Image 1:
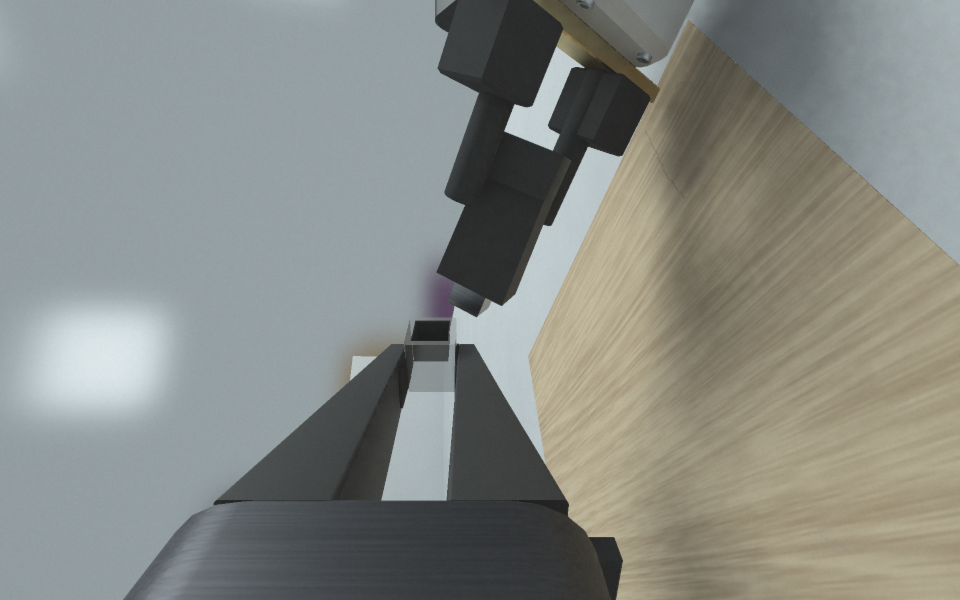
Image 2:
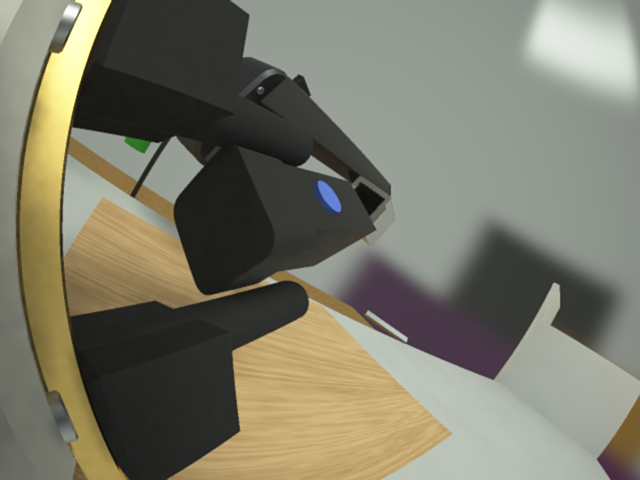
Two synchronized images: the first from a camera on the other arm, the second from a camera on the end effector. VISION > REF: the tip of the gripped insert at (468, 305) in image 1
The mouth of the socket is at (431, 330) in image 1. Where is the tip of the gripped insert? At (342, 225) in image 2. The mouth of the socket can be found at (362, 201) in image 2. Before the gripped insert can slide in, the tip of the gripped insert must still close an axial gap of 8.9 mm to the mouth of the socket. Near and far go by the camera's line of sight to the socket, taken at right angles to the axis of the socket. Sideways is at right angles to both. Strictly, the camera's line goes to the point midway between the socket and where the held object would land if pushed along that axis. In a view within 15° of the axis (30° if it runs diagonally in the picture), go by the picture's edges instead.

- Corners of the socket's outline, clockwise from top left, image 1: (416, 321), (449, 321), (447, 340), (412, 340)
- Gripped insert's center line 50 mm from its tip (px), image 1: (516, 189)
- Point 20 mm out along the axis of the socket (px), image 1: (429, 287)
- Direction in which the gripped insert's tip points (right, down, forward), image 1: [-0.36, 0.87, 0.34]
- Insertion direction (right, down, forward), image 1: [0.00, 0.89, 0.46]
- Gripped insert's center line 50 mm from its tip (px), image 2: (263, 223)
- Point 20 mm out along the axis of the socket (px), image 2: (352, 179)
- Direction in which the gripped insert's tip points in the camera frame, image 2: [0.49, -0.03, 0.87]
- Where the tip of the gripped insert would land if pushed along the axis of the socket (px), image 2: (347, 232)
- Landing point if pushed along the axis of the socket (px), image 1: (468, 324)
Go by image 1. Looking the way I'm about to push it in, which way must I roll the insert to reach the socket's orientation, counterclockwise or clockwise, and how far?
Counterclockwise, 23.5°.
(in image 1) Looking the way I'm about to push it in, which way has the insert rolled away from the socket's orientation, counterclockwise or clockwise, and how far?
Clockwise, 23.5°.
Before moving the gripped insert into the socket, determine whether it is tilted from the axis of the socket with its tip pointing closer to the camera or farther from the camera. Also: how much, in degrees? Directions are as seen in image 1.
Closer, 5.0°
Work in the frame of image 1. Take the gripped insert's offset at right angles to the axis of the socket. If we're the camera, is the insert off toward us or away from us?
away from us
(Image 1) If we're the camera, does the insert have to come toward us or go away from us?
toward us
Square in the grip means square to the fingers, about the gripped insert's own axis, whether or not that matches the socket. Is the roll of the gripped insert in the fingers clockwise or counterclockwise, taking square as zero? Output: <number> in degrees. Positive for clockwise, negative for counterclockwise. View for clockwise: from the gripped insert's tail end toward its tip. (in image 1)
-31.4
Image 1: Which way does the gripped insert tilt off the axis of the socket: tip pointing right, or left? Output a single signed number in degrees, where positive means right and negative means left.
-21.3
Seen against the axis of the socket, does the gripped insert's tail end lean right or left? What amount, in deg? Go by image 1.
Right, 21.3°
